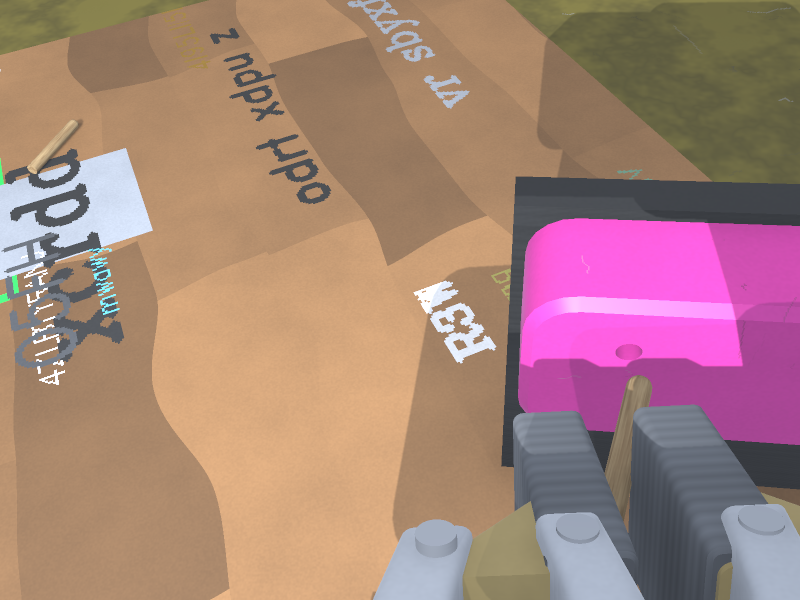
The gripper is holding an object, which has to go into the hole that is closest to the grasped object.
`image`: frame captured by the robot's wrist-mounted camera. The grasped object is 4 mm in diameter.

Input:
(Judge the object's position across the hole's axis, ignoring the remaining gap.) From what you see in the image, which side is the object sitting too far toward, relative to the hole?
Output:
The right

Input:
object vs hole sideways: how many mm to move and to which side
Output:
1.6 mm, left

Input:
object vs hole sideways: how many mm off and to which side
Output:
1.6 mm, right

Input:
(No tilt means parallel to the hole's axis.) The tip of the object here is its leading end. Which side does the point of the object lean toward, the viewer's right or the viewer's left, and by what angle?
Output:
The viewer's right, 14°

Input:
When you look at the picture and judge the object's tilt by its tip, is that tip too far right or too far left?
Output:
The tip is too far right.

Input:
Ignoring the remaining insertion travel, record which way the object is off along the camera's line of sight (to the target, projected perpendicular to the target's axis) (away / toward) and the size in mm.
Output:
Toward, 1.7 mm
